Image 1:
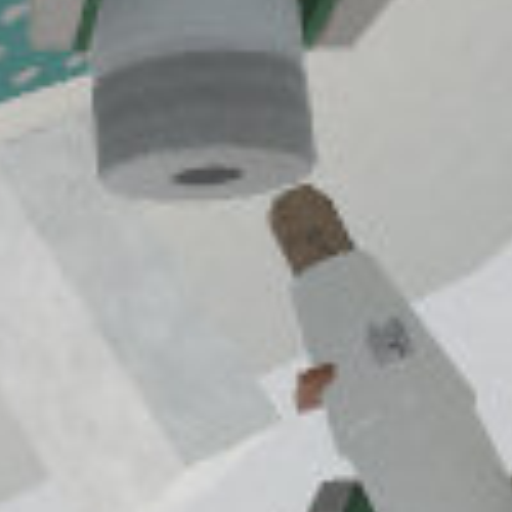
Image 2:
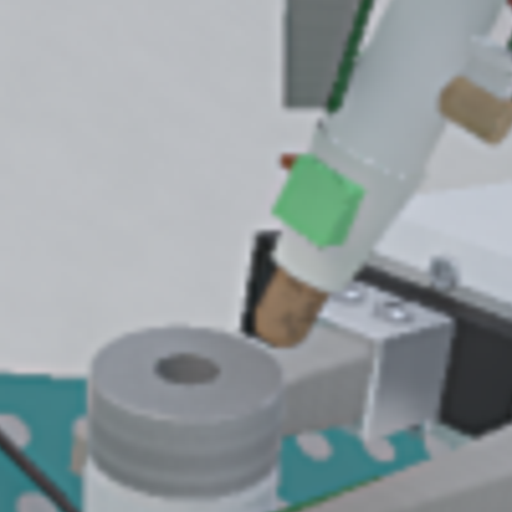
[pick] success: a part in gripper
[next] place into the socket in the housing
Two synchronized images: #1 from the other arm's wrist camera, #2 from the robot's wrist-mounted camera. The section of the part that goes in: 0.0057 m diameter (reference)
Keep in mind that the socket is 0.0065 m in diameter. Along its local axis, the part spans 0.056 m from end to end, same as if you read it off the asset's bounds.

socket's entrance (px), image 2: (187, 368)
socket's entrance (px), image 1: (206, 176)
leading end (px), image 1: (292, 198)
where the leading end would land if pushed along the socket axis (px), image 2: (272, 370)

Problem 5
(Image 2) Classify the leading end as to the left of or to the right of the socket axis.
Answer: right
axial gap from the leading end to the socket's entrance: 4 mm
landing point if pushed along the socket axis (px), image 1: (288, 157)
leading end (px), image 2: (274, 337)

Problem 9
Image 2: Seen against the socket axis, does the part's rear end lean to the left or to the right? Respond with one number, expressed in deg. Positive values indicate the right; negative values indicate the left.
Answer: 22

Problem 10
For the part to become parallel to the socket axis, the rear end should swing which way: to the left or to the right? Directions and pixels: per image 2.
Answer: left

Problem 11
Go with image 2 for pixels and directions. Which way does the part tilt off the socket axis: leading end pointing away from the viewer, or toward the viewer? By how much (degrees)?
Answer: 4° toward
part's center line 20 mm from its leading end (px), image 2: (364, 164)

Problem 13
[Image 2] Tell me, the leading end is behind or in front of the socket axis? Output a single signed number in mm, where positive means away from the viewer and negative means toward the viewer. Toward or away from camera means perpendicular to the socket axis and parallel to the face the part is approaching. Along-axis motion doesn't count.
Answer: 1
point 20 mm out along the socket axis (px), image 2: (196, 183)
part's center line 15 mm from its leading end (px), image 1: (369, 350)

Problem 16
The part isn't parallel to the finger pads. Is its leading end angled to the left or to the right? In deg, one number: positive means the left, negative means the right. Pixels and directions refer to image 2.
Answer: 22
